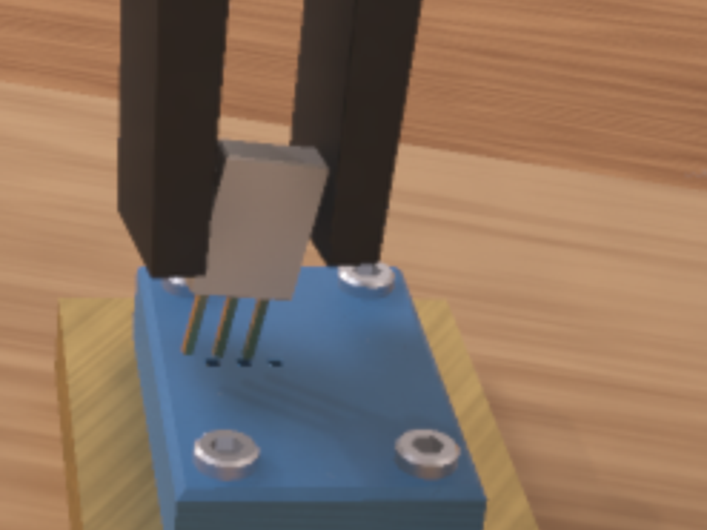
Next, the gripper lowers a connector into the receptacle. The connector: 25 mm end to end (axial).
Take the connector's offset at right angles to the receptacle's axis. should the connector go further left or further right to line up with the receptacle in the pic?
further right
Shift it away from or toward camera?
Away
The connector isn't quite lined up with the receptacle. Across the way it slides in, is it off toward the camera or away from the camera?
toward
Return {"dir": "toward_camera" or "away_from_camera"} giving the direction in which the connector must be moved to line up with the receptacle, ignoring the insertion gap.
{"dir": "away_from_camera"}
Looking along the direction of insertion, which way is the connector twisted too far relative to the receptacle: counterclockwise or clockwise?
counterclockwise
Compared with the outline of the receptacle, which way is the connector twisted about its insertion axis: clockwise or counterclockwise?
It's twisted counterclockwise.
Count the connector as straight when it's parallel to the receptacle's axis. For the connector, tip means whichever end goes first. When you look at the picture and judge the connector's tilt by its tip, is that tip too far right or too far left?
The tip is too far left.
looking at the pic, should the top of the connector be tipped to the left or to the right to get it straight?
left
